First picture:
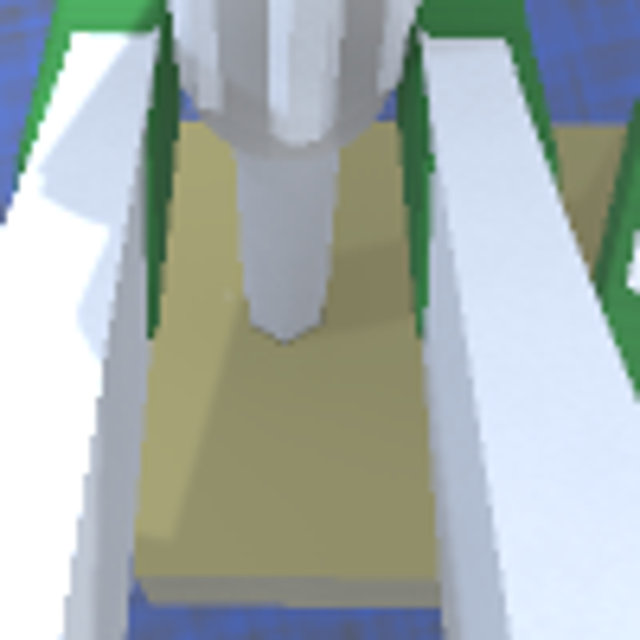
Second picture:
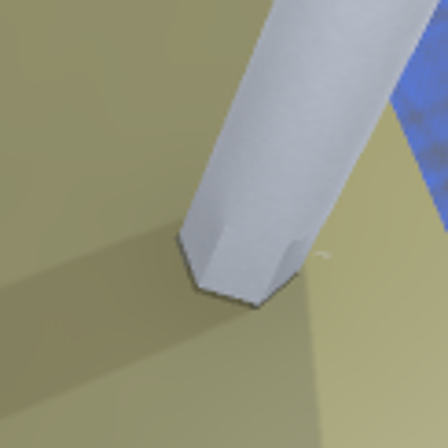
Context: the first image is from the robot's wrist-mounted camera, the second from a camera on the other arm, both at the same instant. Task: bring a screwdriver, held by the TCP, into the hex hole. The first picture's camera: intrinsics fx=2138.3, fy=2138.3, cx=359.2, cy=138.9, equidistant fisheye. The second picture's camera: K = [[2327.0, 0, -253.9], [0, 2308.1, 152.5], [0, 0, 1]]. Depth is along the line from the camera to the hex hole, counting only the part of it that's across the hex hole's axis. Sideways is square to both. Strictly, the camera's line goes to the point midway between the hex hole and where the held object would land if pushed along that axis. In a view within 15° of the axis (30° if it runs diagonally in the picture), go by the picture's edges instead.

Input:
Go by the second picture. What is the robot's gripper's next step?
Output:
It's lined up and straight, so push it straight in.
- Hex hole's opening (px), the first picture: (285, 304)
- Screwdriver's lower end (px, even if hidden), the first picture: (285, 303)
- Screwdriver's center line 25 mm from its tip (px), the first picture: (285, 245)
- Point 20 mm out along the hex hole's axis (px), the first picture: (285, 258)
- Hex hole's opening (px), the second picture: (236, 255)
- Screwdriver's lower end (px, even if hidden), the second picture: (237, 255)
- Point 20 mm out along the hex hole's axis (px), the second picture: (302, 112)
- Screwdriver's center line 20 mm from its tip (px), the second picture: (303, 111)
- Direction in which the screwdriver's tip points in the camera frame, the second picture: [-0.04, 0.53, 0.85]
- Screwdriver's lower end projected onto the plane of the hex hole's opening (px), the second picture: (237, 256)
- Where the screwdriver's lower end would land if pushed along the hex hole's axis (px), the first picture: (285, 304)
